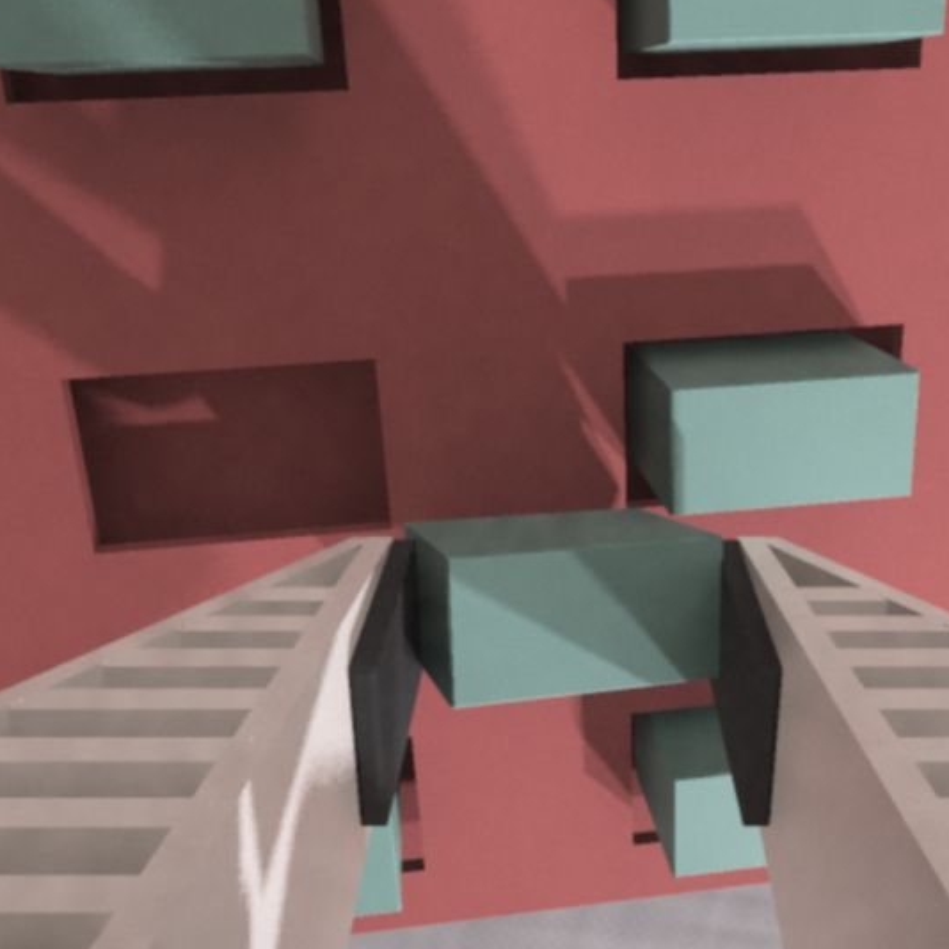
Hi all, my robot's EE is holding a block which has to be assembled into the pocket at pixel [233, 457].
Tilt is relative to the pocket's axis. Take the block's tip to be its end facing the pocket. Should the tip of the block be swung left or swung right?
It should be swung right.
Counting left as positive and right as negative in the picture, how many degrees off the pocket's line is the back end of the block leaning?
-8°
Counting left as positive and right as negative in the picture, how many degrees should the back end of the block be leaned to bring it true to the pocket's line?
8°
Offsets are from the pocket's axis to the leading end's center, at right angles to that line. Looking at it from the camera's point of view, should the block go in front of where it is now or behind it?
front
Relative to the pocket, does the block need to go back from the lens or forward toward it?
Forward toward the lens, 10 mm.
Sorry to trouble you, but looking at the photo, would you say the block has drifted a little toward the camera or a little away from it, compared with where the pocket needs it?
away
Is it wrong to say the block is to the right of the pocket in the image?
No
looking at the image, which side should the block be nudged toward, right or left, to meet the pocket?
left
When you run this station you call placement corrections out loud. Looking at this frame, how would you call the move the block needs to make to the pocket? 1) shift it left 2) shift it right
1
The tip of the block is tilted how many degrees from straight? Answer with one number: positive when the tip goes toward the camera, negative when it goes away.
-13°
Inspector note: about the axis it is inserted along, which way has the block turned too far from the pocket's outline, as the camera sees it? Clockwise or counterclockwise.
clockwise
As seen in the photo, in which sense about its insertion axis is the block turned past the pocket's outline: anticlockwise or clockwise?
clockwise
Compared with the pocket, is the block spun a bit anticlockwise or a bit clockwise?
clockwise
